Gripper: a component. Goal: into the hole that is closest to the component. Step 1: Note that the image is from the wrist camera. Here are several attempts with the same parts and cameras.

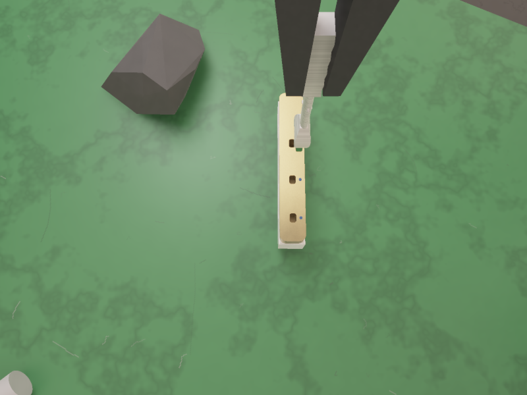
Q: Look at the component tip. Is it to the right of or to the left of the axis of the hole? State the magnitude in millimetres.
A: 0.0 mm
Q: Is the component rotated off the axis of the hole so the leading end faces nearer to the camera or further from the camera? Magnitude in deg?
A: 0°
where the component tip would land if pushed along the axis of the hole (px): (292, 179)
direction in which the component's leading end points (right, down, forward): [0.02, 0.25, 0.97]

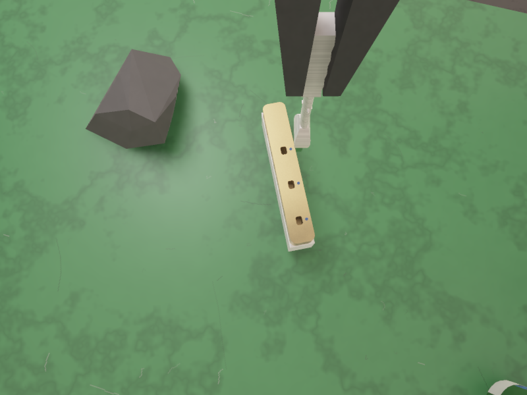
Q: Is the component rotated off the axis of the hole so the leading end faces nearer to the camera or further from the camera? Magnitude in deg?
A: 0°
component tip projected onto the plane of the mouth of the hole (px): (291, 184)
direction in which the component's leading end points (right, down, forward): [0.01, 0.25, 0.97]

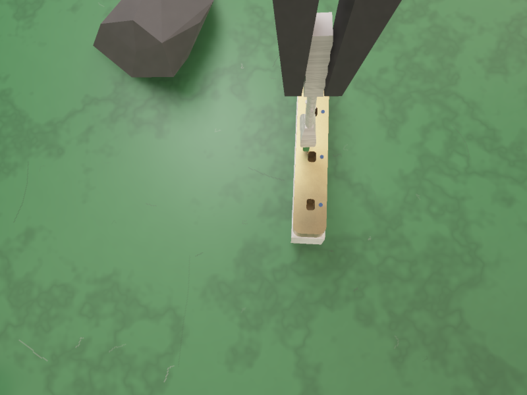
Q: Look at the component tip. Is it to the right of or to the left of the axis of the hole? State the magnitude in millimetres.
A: 3.8 mm left
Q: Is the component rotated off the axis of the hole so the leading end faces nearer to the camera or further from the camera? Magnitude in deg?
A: 0°
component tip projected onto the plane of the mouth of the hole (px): (305, 149)
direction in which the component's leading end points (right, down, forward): [0.06, 0.25, 0.97]
